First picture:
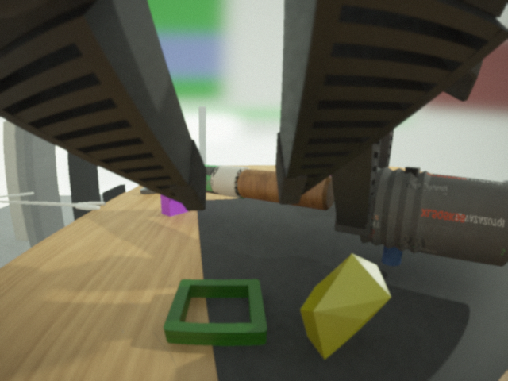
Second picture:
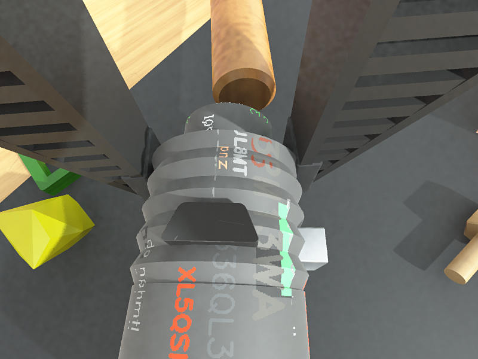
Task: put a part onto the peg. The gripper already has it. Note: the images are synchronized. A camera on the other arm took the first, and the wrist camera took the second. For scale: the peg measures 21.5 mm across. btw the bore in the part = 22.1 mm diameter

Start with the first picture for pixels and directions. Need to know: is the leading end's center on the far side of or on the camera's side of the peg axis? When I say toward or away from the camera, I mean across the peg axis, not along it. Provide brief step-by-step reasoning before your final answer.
The first picture: leading end at x=346, y=201, peg at x=331, y=193
The second picture: leading end at x=228, y=131, peg at x=244, y=98
Let g be the gap along the axis, d the offset away from the first picture's camera, and s the offset downward in the first picture
s ≈ 3.2 mm
In the first picture it looks 9.4 mm out along the axis: 0.95 g + 0.3 d = 9.4
In the second picture it looks -6.1 mm across the axis (right is positive): 0.97 d - 0.22 s = -6.1
Solving: g = 11.7 mm, d = -5.6 mm
Answer: camera's side

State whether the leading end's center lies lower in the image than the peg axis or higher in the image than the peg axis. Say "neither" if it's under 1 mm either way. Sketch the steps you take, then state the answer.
Leading end at x=346, y=201, peg at x=331, y=193
Gap along the axis ≈ 11.7 mm
Pushed straight on, it lands at x=327, y=198
Its miss has a component of 5.4 px down in the image
Scale that way ≈ 1.66 px/mm
Offset = 5.4 / 1.66 = 3.3 mm
Answer: lower

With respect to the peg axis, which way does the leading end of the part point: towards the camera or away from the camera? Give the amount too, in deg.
away, 5 degrees
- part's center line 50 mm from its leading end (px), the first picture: x=432, y=213
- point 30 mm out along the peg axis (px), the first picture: x=379, y=199
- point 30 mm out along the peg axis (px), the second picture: x=252, y=178
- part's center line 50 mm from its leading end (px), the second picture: x=219, y=301
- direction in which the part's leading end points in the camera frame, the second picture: [0.03, -0.90, 0.43]
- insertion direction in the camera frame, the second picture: [-0.06, -0.90, 0.43]
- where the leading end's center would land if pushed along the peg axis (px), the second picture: x=227, y=103

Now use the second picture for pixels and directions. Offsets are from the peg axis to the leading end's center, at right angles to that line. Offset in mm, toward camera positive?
-2.2 mm

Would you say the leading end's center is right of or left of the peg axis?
left

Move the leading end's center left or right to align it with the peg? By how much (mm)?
right, 6.0 mm

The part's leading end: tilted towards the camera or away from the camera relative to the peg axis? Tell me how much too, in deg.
away, 1 degree
